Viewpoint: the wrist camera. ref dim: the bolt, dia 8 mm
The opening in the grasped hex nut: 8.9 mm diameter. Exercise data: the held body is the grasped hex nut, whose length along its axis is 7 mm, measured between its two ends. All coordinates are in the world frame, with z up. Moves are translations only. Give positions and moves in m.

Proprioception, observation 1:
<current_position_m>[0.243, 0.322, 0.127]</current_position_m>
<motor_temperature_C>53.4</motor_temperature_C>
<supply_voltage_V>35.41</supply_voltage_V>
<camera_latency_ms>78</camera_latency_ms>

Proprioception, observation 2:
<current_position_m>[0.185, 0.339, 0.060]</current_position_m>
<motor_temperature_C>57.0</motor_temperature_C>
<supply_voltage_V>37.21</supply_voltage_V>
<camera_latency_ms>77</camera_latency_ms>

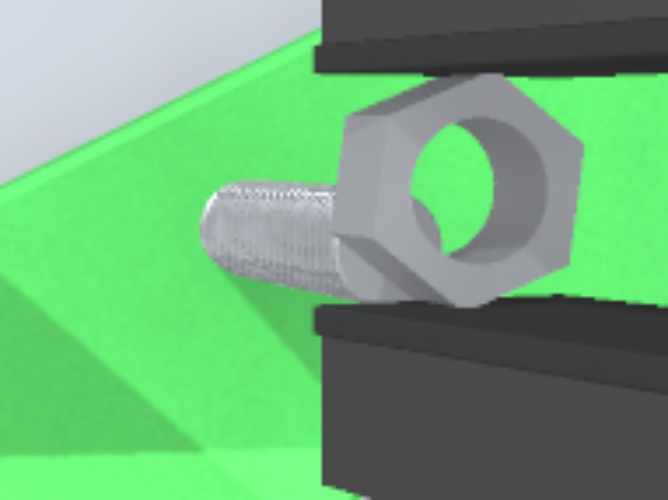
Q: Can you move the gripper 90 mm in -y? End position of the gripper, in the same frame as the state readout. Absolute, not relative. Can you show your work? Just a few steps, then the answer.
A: Now at [0.185, 0.339, 0.060]
Move by [0.000, -0.090, 0.000]
x: 0.185 + 0.000 = 0.185
y: 0.339 - 0.090 = 0.249
z: 0.060 + 0.000 = 0.060
Answer: [0.185, 0.249, 0.060]
